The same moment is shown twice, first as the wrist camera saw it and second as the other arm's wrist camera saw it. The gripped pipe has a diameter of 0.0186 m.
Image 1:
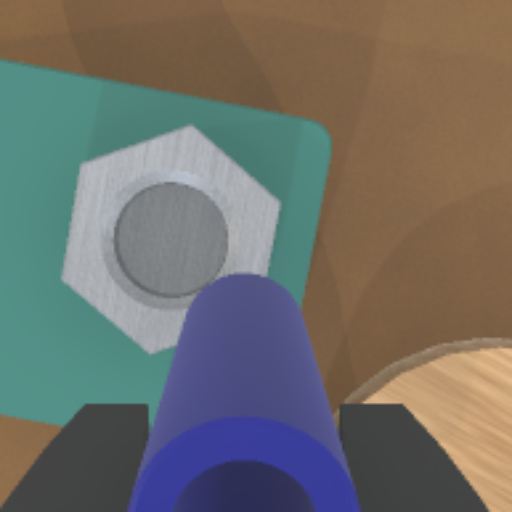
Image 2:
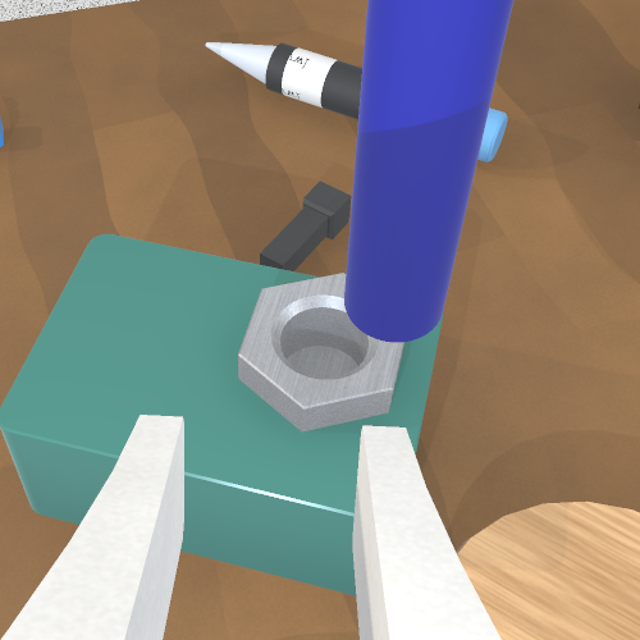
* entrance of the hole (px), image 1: [170, 240]
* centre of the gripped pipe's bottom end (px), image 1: [244, 334]
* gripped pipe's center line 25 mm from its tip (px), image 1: [244, 359]
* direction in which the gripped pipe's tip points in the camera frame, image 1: [0.00, -0.22, 0.98]
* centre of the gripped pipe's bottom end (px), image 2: [393, 301]
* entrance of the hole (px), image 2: [324, 335]
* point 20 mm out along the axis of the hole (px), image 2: [330, 275]
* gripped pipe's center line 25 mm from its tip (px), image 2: [407, 212]
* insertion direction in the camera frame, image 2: [-0.01, 0.63, 0.78]
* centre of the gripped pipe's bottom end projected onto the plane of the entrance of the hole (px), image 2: [378, 390]
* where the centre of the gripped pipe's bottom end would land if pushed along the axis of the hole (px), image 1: [240, 321]
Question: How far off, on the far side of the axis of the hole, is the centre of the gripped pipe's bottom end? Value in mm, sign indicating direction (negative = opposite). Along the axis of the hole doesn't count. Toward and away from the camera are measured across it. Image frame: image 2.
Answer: -12.7
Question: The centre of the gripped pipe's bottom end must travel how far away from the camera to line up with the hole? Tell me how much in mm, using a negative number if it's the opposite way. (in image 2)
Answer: 12.7
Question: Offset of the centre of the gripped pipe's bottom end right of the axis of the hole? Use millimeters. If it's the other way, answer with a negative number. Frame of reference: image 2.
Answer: 12.9
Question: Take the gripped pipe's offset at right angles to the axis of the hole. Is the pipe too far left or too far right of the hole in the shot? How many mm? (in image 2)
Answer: Right, 12.9 mm
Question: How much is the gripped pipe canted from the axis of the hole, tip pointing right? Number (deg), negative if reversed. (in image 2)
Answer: 1
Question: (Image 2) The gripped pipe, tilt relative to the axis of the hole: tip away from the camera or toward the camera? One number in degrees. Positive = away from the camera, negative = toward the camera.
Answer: 4
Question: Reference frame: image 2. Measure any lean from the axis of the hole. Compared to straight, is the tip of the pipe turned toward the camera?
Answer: No
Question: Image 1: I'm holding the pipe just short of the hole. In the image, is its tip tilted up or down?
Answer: Up
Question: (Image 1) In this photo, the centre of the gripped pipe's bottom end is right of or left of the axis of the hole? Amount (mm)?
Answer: right, 11.8 mm
